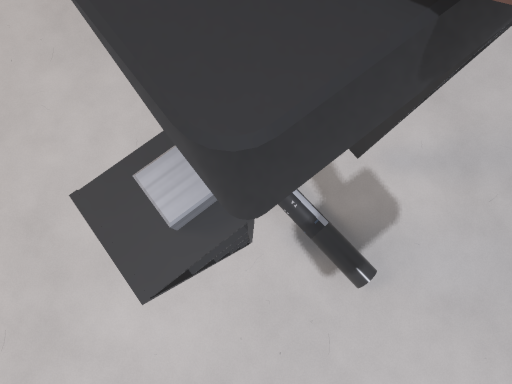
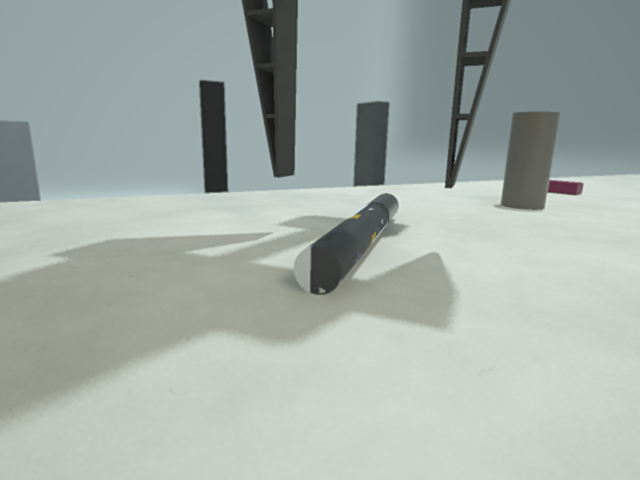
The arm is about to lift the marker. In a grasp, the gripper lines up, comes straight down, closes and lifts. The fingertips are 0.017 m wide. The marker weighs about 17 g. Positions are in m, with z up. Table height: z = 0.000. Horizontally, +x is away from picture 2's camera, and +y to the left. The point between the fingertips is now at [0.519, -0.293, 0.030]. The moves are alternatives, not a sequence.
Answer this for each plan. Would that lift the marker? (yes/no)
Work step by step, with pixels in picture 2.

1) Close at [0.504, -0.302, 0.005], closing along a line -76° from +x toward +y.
Open fingertips: [296, 243] and [458, 236]
Their height above the table: 0.005 m
Way in: clear.
The fingers overlap it by 0.011 m from their tips.
Width at the pads: 0.024 m
Once gripped, the pads press on it head-on.
Weight: about 17 g
Center of mass: [363, 227], 0.016 m horizontally from the middle of where it's gripped
The pads can hold that.
Answer: yes

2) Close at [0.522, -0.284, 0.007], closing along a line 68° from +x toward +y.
Open fingertips: [269, 218] and [418, 234]
Their height above the table: 0.007 m
Way in: clear.
The fingers overlap it by 0.009 m from their tips.
Width at the pads: 0.015 m
Once gripped, the pads press on it head-on.
Weight: about 17 g
Center of mass: [363, 227], 0.001 m horizontally from the middle of where it's gripped
The pads can hold that.
Answer: yes
